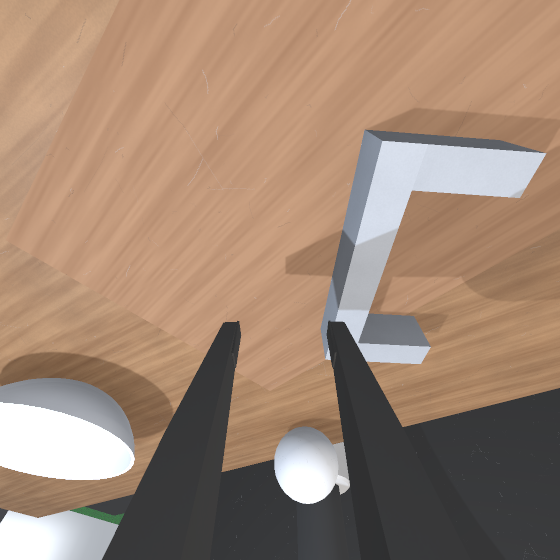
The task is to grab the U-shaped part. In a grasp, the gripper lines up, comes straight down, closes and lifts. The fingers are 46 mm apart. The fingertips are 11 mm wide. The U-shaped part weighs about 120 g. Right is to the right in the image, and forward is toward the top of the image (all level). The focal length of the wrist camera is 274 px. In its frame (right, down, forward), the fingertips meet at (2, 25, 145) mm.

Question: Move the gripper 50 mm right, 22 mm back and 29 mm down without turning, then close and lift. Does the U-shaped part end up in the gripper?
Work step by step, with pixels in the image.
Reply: Open fingertips: (323, 320) and (393, 319)
Their height above the table: 21 mm
Way in: clear.
The fingers overlap it by 8 mm from their tips.
Width at the pads: 18 mm
Once gripped, the pads press on it head-on.
Weight: about 120 g
Center of mass: (380, 267), 41 mm horizontally from the middle of where it's gripped
The pads can hold that.
Answer: Yes.
